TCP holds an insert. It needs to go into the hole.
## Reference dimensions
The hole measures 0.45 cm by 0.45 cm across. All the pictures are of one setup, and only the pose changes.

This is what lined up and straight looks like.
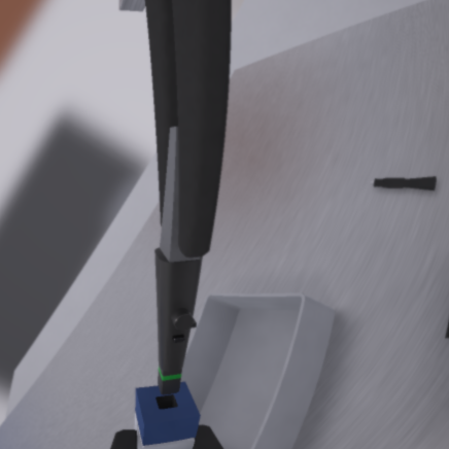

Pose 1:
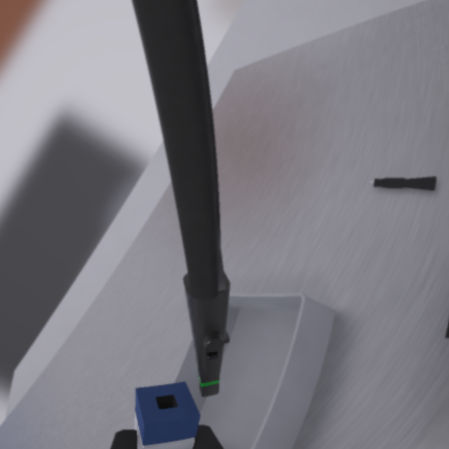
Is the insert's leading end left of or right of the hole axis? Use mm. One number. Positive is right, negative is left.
9
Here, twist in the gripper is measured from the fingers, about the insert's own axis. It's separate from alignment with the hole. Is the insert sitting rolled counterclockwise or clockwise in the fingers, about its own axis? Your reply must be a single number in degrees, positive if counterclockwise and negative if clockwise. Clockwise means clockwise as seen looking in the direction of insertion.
17.1
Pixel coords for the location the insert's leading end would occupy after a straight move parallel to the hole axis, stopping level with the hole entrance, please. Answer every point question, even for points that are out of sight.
(208, 392)

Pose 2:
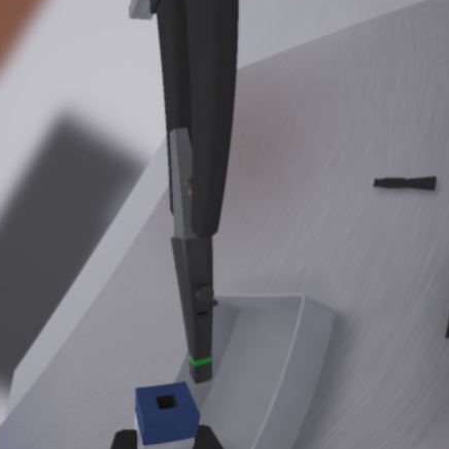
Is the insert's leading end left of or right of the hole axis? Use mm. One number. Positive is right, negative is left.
7
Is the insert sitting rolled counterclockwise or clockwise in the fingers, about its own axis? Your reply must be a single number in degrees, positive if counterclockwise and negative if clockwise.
0.5
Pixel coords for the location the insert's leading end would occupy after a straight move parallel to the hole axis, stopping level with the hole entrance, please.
(198, 395)

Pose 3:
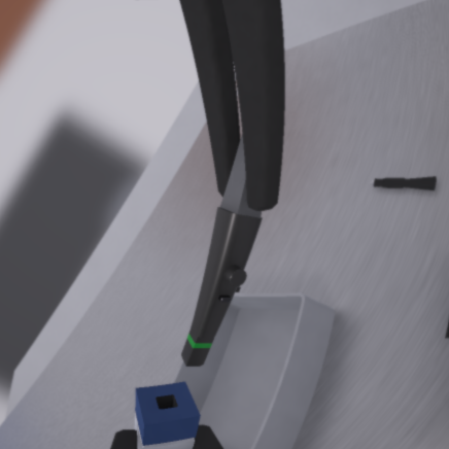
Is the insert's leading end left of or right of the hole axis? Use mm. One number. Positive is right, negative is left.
4
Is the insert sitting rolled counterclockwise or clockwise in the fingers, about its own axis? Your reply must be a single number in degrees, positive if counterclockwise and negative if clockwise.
-0.3
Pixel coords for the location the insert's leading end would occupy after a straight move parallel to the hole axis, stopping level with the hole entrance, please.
(185, 397)

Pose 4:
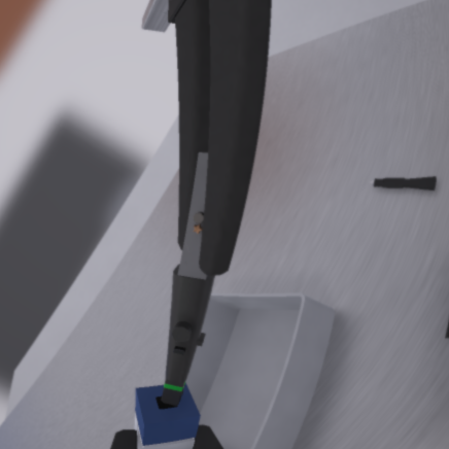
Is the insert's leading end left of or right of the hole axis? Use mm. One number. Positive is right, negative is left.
1
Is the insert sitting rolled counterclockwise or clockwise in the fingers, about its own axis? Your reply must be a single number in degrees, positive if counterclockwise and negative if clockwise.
-29.7
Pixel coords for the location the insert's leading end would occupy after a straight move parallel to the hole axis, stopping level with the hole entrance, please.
(171, 400)

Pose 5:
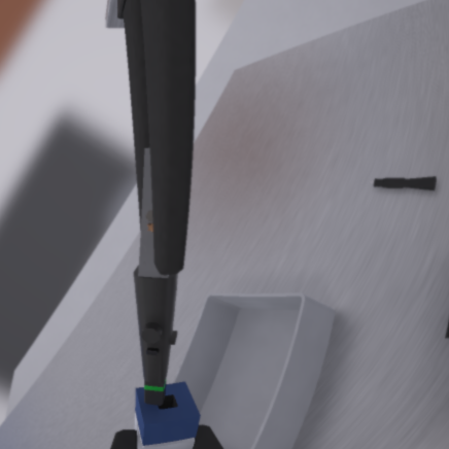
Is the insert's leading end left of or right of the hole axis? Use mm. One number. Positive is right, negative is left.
-3
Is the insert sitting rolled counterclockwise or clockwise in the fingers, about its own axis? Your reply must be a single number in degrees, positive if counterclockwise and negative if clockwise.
-22.3
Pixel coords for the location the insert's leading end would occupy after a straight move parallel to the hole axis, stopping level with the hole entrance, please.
(154, 403)

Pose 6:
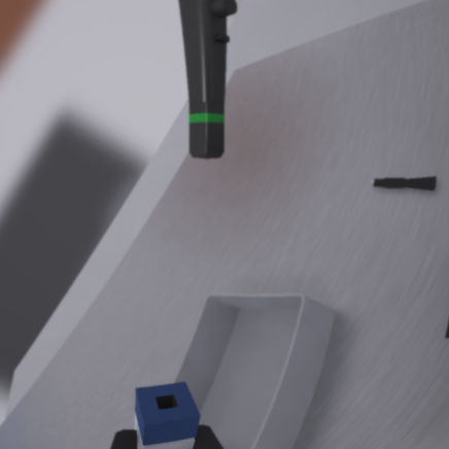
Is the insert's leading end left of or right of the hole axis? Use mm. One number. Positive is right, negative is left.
4
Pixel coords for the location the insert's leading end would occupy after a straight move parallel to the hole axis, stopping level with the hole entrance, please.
(183, 413)

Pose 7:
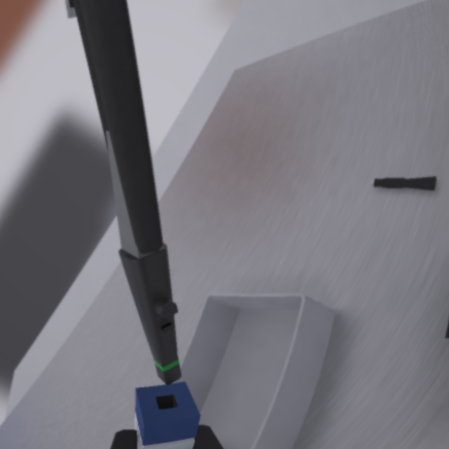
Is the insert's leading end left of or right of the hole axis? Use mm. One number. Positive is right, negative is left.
0
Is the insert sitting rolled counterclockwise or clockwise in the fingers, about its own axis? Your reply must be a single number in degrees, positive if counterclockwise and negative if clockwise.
18.4
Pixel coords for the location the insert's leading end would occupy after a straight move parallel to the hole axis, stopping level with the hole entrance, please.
(168, 393)
